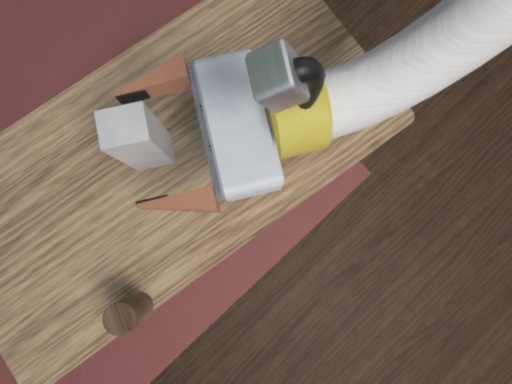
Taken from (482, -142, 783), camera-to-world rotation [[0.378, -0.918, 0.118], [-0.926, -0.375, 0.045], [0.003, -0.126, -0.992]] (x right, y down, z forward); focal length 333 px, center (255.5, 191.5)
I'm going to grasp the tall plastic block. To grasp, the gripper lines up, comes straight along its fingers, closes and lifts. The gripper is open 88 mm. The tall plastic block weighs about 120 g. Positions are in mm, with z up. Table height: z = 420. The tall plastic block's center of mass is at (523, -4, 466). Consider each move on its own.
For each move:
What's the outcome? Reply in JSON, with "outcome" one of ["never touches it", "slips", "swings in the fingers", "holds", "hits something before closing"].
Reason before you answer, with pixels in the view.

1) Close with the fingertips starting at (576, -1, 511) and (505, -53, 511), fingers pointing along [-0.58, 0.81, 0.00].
Open fingertips: (145, 69) and (165, 167)
Their height above the table: 91 mm
Way in: clear.
Between the pads: nothing. They close 8 mm short of it.
Answer: {"outcome": "never touches it"}

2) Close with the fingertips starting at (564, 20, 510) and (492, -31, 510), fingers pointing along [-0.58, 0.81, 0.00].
Open fingertips: (117, 74) and (136, 172)
Their height above the table: 90 mm
Way in: clear.
The fingers overlap it by 17 mm from their tips.
Width at the pads: 34 mm
Once gripped, the pads press on it head-on.
Weight: about 120 g
Center of mass: (140, 140)
The pads can hold that.
Answer: {"outcome": "holds"}

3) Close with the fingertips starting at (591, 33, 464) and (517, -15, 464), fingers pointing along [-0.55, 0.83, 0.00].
Open fingertips: (135, 67) and (148, 151)
Their height above the table: 44 mm
Way in: a finger hits the tall plastic block at (166, 153).
Answer: {"outcome": "hits something before closing"}

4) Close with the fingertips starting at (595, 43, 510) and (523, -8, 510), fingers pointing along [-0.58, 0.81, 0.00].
Open fingertips: (108, 33) and (126, 128)
Their height above the table: 90 mm
Way in: a finger hits the tall plastic block at (145, 123).
Answer: {"outcome": "hits something before closing"}
